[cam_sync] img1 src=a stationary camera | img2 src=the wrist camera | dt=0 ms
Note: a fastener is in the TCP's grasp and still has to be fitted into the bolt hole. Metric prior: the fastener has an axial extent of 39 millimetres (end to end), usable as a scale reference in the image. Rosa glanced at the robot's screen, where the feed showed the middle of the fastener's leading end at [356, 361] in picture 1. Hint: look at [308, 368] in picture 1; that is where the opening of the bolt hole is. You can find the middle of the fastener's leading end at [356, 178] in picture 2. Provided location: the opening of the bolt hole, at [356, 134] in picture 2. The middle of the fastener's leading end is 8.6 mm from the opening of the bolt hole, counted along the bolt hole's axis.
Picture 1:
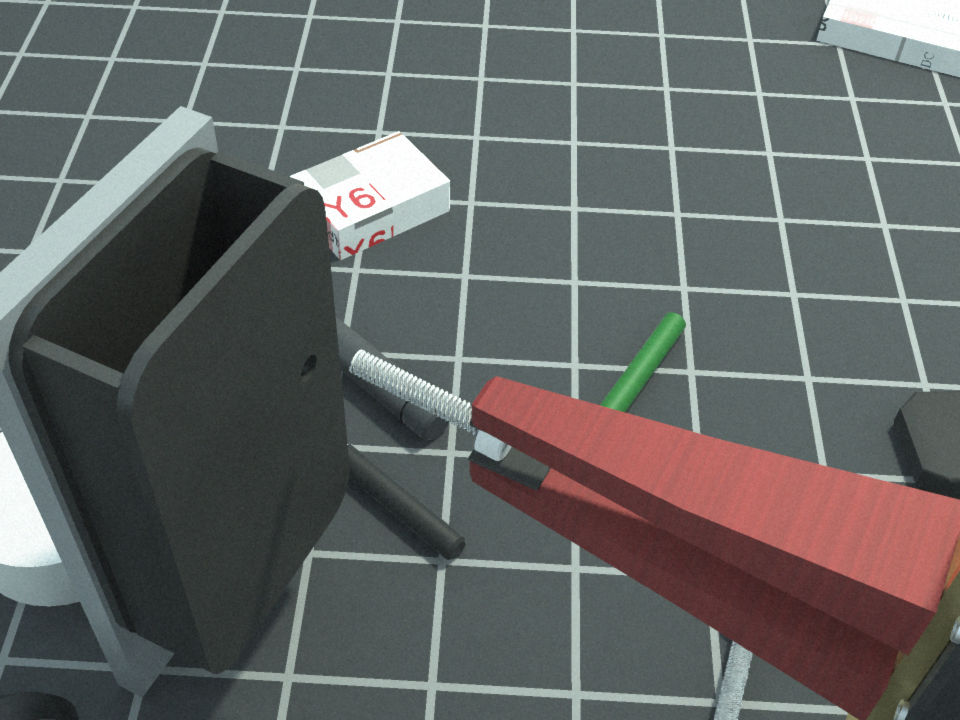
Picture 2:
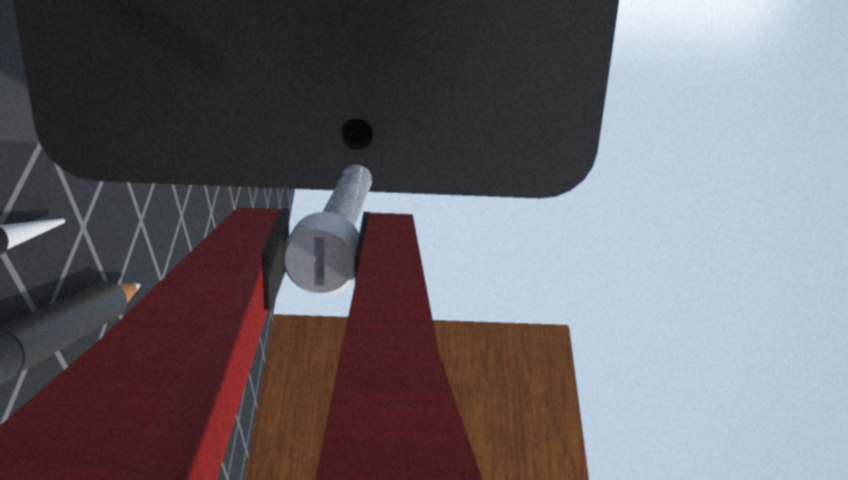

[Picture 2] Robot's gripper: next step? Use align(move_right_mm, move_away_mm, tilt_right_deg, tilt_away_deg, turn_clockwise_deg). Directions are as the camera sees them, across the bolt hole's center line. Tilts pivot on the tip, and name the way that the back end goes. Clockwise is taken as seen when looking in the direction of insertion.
align(-2.0, -5.9, 4, 2, 0)
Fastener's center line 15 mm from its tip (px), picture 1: [413, 389]
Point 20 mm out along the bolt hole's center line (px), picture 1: [387, 400]
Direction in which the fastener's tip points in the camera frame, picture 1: [-0.87, -0.42, 0.24]
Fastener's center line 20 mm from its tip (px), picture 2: [340, 215]
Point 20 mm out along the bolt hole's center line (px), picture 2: [348, 169]
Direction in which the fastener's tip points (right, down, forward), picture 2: [0.06, -0.38, 0.92]
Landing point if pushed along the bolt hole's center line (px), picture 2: [360, 163]
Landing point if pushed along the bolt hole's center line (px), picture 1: [322, 347]
